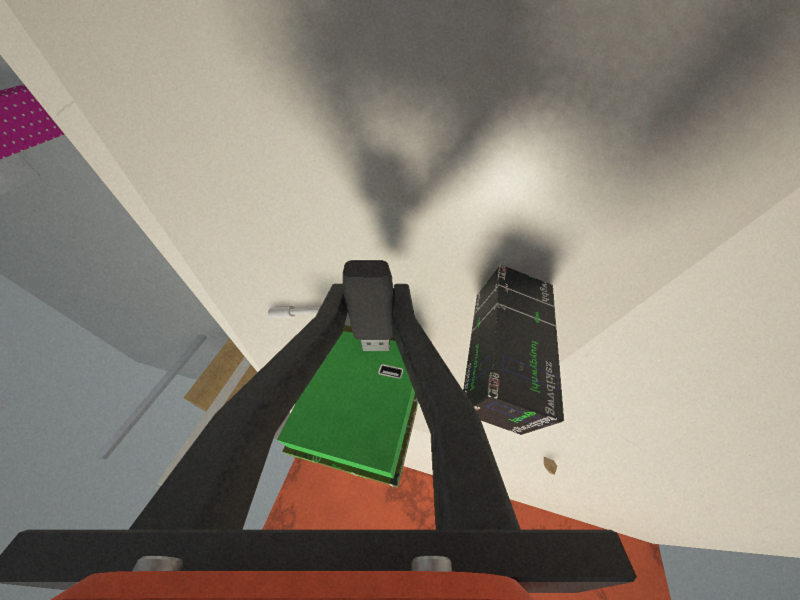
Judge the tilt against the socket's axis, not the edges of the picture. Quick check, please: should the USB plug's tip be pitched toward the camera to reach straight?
No
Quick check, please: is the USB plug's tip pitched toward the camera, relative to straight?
Yes
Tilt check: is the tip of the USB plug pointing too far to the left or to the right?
left
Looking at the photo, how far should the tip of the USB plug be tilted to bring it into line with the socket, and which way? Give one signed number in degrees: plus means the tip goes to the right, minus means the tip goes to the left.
4°
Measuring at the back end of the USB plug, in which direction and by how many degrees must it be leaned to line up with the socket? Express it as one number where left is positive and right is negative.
+4°
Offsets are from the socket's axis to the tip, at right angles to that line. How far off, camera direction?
8.8 mm too close to the camera.
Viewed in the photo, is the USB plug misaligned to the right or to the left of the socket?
Left
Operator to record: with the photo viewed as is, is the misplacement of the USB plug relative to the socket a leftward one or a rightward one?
Leftward
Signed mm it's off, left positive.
4.1 mm
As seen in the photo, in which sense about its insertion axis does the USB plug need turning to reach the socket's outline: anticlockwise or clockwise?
clockwise
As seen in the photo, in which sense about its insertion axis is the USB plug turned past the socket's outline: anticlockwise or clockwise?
anticlockwise
